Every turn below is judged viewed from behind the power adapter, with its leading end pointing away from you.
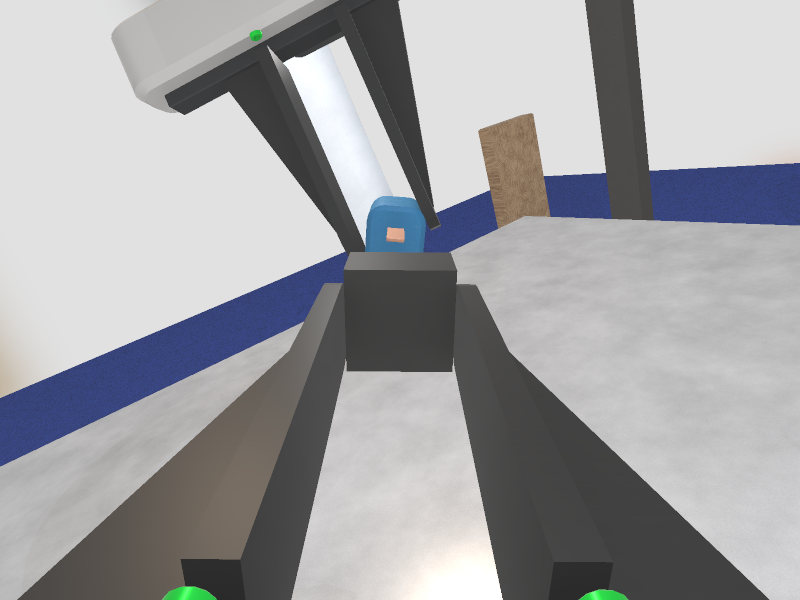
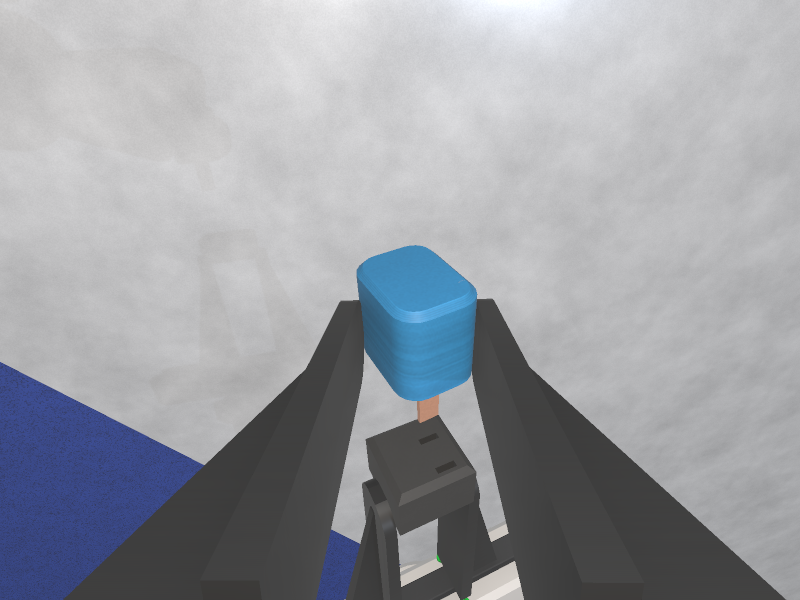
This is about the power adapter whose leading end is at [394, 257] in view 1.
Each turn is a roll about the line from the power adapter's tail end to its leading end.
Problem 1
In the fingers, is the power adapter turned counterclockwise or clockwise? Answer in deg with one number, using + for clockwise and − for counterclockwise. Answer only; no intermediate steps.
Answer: -29

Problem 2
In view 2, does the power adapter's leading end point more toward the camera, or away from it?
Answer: Away

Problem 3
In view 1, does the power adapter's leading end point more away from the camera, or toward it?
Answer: Toward
